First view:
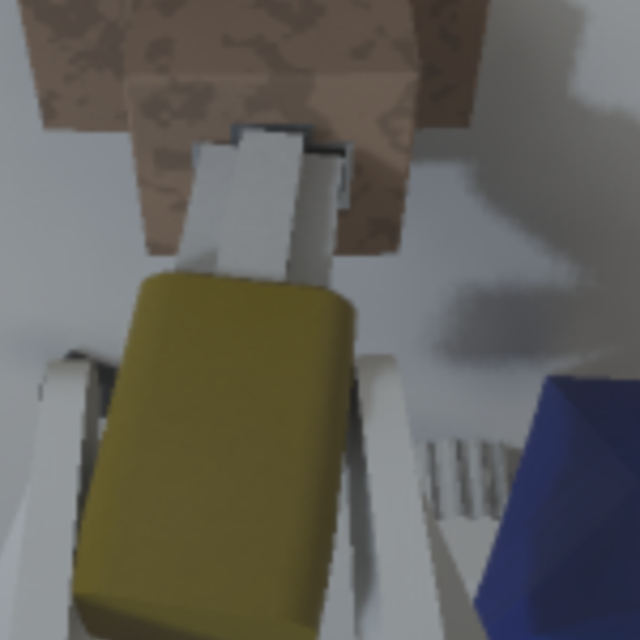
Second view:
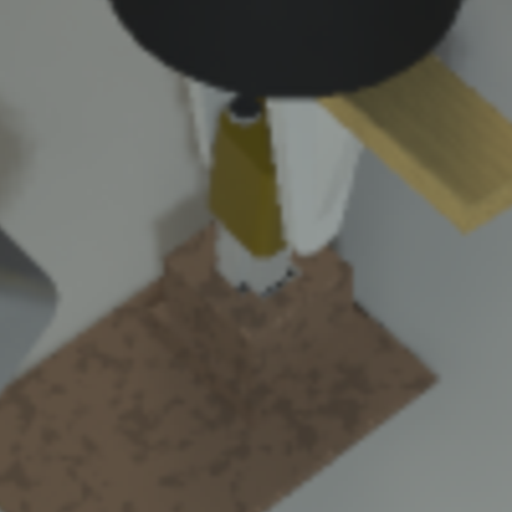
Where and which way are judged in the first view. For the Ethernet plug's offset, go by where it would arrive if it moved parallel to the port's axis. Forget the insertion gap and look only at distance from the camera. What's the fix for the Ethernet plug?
Move it away from the camera.
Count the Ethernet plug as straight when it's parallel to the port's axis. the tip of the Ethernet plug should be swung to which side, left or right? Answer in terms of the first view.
left
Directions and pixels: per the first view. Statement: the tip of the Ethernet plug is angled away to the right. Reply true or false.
true
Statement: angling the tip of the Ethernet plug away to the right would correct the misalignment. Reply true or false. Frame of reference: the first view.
false
